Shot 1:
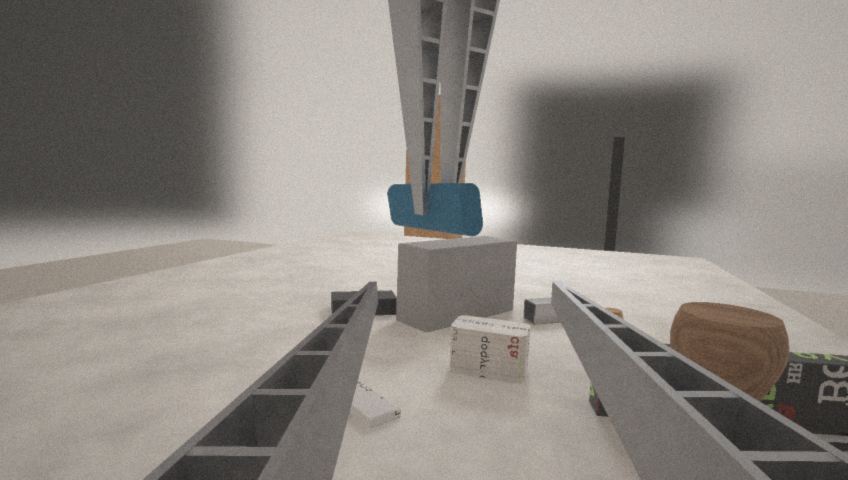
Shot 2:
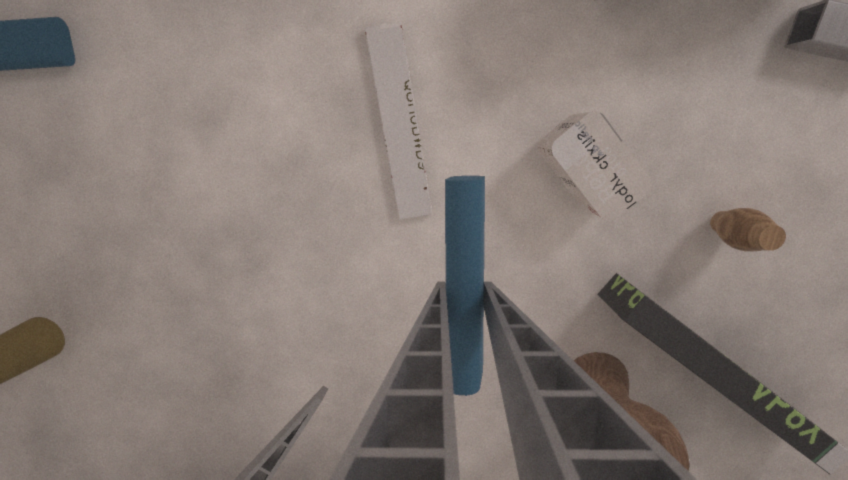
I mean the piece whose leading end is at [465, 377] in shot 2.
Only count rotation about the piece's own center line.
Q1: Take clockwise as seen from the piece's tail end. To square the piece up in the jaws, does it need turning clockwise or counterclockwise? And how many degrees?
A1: counterclockwise, 10°
